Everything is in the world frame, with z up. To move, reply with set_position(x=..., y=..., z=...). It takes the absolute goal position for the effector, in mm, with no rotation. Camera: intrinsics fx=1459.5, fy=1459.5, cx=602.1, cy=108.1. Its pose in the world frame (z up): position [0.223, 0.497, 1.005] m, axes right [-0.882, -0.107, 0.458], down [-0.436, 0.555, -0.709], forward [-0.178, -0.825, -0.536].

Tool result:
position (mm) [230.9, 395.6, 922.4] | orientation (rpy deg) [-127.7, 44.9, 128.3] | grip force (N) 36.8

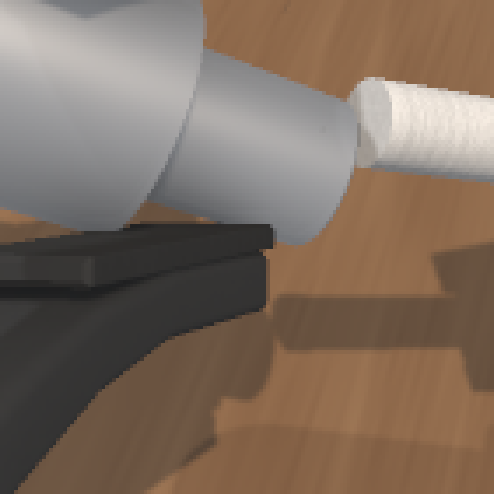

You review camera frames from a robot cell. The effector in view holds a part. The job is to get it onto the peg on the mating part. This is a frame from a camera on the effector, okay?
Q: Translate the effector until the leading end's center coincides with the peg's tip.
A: set_position(x=229.1, y=391.1, z=926.3)
